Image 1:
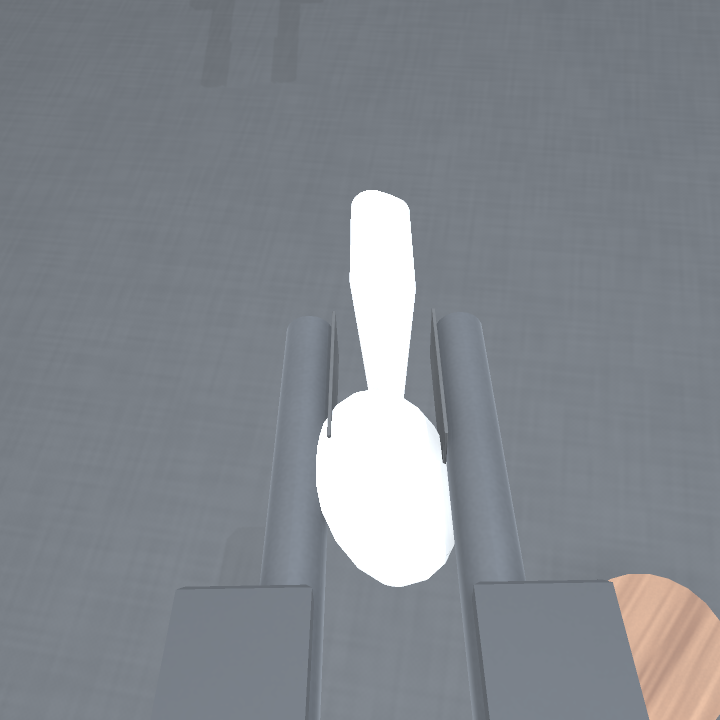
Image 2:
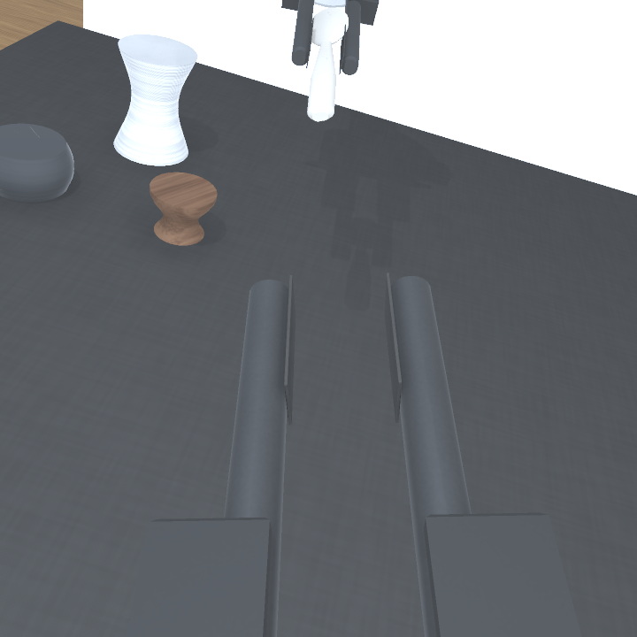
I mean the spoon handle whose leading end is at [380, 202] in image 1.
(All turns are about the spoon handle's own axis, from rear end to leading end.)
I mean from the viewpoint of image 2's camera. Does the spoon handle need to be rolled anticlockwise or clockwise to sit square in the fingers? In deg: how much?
22° clockwise
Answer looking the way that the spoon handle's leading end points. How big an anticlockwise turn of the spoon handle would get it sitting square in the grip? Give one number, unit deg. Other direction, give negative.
22
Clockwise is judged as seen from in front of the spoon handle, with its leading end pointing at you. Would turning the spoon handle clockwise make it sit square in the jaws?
yes
